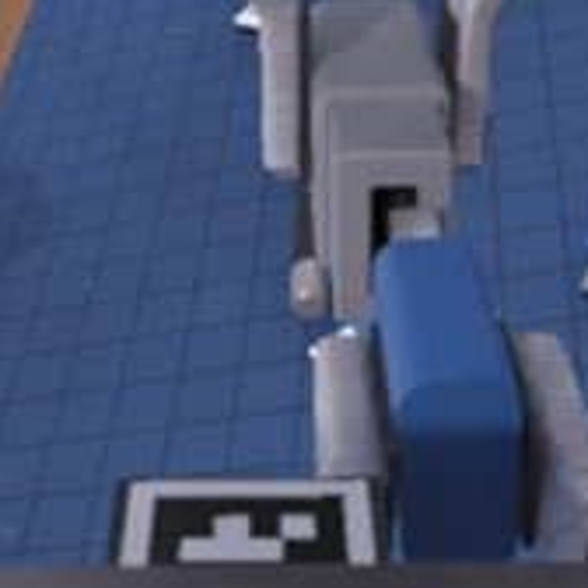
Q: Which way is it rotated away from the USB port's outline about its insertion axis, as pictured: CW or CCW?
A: CCW

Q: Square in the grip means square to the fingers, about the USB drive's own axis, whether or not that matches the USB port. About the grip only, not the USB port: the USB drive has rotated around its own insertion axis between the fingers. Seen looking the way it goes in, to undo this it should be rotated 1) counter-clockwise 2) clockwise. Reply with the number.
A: 2

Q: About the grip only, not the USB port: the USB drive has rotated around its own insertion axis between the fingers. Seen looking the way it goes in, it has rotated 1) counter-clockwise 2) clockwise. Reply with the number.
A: 1

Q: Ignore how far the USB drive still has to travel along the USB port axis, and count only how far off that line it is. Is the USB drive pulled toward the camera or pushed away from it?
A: pushed

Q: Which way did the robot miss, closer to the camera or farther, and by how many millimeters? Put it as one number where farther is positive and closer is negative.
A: +1.2 mm

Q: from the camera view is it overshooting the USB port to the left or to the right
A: to the right

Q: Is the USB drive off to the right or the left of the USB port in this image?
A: The right

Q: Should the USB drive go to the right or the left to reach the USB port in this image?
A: The left
